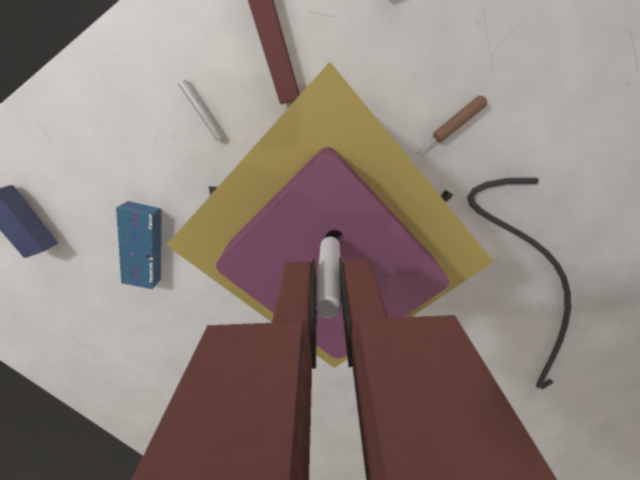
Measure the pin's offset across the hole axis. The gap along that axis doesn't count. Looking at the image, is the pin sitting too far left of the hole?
Yes

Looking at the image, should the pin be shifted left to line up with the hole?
No

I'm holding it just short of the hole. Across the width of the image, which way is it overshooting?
To the left.

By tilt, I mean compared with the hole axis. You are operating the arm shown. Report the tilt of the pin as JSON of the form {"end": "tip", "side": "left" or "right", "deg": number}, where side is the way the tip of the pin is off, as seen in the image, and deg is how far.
{"end": "tip", "side": "right", "deg": 3}
